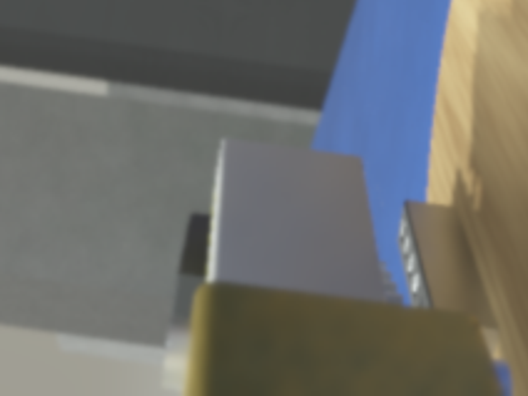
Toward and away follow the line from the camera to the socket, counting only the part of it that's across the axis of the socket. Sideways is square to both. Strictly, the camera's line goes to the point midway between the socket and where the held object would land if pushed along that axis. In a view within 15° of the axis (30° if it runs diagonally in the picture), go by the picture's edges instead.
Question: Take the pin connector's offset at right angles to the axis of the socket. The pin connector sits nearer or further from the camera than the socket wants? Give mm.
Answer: Nearer, 12 mm.
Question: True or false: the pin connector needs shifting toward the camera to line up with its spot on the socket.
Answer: False
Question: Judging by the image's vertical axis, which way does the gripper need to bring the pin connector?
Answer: Up
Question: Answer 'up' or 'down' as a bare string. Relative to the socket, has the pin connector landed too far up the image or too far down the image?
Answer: down
